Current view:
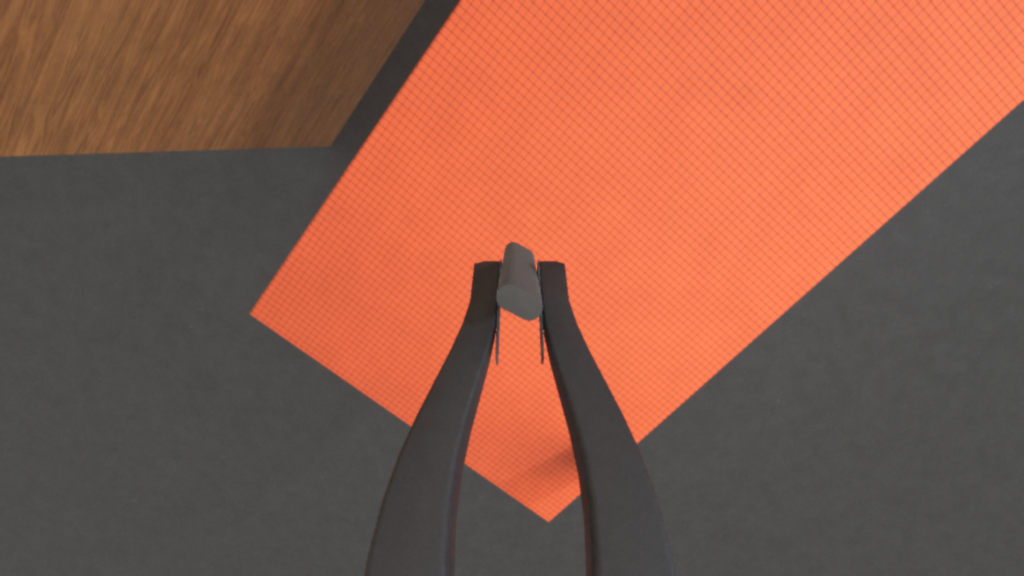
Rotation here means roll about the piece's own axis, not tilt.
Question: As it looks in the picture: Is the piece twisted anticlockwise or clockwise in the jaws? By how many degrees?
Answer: 29° clockwise
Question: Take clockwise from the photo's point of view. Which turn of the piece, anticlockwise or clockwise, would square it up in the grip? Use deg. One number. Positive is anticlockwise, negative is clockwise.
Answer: 29
